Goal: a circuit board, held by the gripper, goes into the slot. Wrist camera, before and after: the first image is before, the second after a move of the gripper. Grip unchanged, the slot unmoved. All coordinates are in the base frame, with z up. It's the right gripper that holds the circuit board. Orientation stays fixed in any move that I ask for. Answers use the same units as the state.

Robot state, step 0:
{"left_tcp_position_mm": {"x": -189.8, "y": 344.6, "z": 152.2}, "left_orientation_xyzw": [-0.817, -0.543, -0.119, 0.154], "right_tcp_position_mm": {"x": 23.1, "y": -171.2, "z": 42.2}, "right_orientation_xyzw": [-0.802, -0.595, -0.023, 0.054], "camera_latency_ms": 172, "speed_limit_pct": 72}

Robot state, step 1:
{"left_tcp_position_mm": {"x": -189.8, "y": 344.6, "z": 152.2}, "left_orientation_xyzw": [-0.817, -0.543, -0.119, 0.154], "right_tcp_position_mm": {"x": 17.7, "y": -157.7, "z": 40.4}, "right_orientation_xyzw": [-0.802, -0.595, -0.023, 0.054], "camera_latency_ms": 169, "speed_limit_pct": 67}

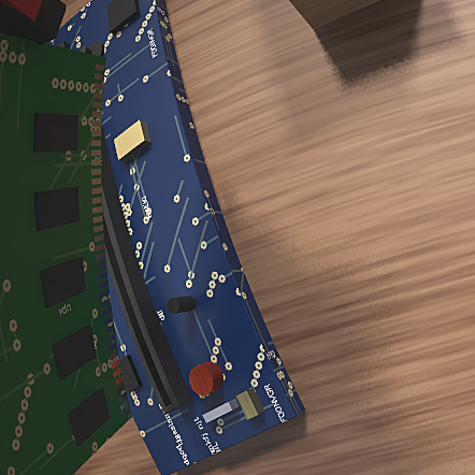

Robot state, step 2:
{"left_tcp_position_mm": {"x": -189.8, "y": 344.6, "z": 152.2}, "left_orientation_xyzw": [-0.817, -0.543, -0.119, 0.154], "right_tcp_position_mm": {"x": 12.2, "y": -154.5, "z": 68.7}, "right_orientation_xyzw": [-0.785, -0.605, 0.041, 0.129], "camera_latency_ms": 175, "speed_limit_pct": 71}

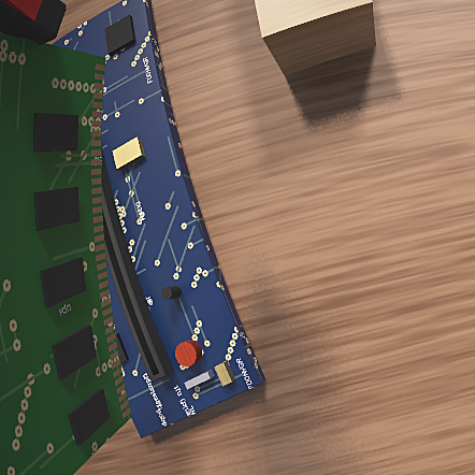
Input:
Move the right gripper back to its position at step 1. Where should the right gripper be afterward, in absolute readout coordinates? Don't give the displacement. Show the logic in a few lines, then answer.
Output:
Now at {"x": 12.2, "y": -154.5, "z": 68.7}
Move by {"x": 5.5, "y": -3.2, "z": -28.3}
x: 12.2 + 5.5 = 17.7
y: -154.5 - 3.2 = -157.7
z: 68.7 - 28.3 = 40.4
Final answer: {"x": 17.7, "y": -157.7, "z": 40.4}
